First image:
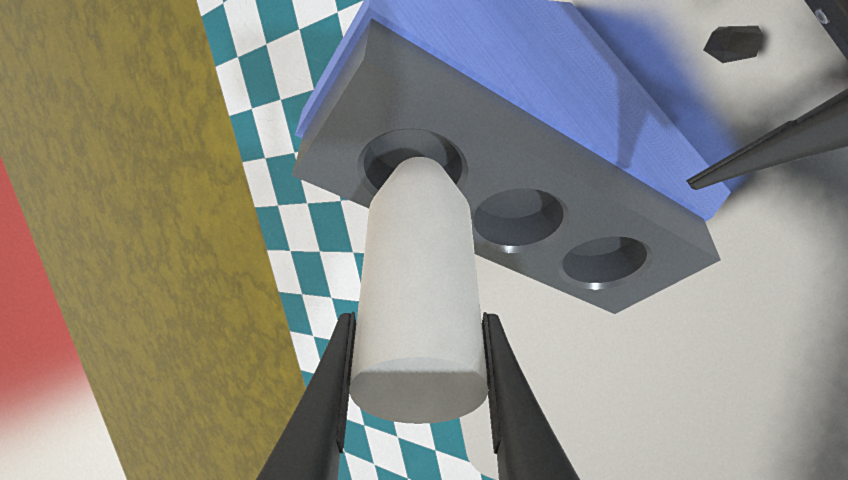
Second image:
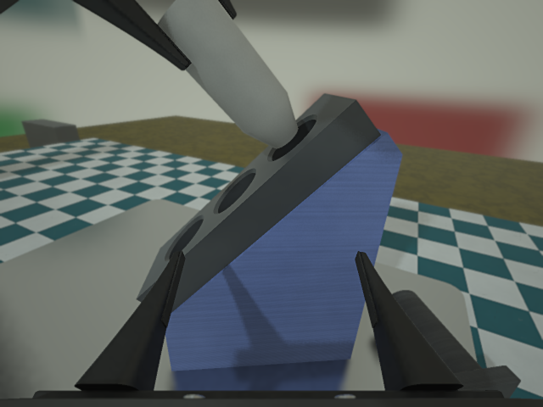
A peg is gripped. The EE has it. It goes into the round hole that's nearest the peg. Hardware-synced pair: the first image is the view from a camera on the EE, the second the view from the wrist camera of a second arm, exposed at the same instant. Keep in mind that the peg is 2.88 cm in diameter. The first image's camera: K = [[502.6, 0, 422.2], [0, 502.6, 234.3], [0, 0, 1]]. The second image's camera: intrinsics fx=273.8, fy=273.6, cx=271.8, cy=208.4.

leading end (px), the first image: (419, 178)
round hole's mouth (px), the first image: (412, 172)
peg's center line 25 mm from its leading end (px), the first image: (419, 236)
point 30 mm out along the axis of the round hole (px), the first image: (407, 249)
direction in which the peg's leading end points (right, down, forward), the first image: [0.00, -0.71, 0.70]
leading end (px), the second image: (285, 137)
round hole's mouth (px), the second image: (291, 137)
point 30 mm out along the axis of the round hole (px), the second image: (251, 93)
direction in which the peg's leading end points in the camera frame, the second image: [0.64, 0.60, 0.48]
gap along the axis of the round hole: 3 mm
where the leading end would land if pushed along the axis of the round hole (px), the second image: (288, 140)
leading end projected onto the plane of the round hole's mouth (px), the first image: (420, 172)
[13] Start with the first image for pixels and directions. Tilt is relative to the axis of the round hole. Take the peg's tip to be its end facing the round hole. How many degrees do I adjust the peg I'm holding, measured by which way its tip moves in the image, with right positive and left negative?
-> 2°
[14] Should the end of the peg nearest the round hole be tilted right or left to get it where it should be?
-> right
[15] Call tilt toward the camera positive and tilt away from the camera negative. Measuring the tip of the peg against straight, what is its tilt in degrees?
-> -6°
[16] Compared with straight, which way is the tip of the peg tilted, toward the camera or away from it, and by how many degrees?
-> Away from the camera, 6°
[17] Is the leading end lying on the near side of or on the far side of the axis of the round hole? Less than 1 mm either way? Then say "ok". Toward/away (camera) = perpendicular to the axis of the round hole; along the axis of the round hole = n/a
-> ok
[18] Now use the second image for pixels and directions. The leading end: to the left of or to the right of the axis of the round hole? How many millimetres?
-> left, 2 mm
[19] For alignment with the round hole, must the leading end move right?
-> yes
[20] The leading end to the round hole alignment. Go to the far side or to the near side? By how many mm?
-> far side, 1 mm
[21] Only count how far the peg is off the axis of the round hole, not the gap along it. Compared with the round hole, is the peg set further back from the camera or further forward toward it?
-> Further forward
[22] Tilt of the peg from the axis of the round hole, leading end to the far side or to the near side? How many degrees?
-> far side, 6°
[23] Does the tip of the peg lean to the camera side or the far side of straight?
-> It leans to the far side, by 6°.
